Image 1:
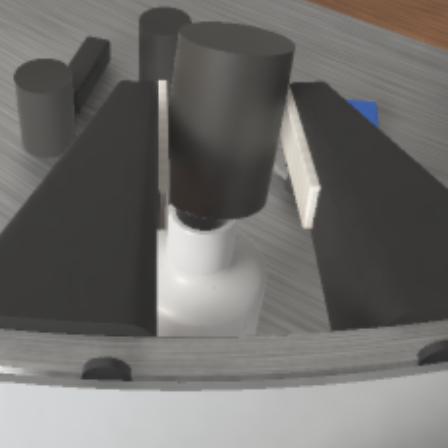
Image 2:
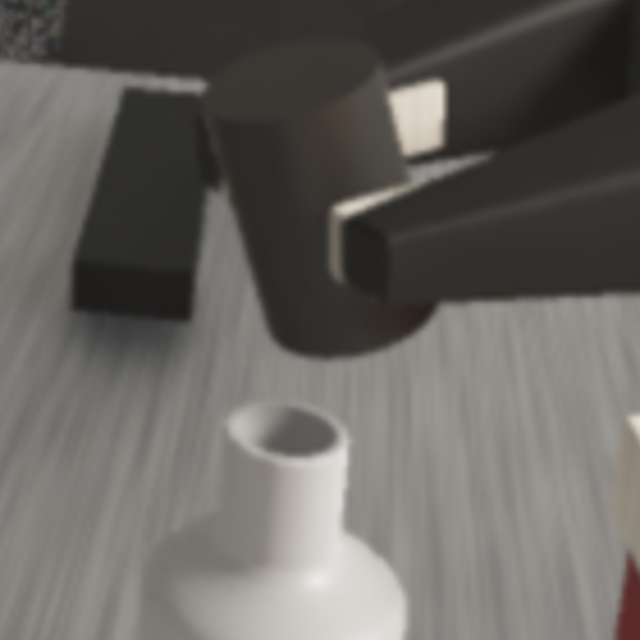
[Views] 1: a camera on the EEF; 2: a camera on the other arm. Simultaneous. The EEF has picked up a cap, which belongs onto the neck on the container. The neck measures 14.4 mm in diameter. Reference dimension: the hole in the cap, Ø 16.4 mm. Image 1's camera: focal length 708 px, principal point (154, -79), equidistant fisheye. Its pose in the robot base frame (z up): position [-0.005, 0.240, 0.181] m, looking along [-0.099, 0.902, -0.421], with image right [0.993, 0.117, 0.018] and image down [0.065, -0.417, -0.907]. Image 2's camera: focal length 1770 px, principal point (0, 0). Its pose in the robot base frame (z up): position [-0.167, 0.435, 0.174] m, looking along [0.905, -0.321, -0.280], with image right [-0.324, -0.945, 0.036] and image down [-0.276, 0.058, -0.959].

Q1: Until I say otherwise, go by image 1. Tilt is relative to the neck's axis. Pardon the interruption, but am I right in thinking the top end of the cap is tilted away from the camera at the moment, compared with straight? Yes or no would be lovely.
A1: Yes
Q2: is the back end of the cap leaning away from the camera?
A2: yes
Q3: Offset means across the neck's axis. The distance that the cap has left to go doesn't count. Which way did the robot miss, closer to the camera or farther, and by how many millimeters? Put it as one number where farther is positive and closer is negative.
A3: -8.0 mm
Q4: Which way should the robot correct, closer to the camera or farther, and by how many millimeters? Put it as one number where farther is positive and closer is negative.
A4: +8.0 mm
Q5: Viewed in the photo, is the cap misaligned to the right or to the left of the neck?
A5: Right
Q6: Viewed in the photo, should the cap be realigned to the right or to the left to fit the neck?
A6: Left
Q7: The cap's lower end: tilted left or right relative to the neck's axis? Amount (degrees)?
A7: 4 degrees left
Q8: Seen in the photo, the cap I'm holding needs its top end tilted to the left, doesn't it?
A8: Yes
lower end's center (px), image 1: (212, 193)
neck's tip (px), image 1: (204, 209)
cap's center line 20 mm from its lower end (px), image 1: (228, 94)
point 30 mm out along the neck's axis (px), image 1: (213, 99)
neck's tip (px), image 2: (286, 430)
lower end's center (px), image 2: (353, 311)
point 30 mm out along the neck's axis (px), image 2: (308, 191)
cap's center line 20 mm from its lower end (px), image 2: (311, 161)
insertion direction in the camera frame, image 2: [-0.04, 0.96, 0.28]
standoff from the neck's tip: 13.7 mm
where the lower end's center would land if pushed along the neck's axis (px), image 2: (342, 416)
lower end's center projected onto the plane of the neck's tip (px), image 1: (207, 239)
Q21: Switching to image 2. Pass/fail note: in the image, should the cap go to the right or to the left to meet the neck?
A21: To the left
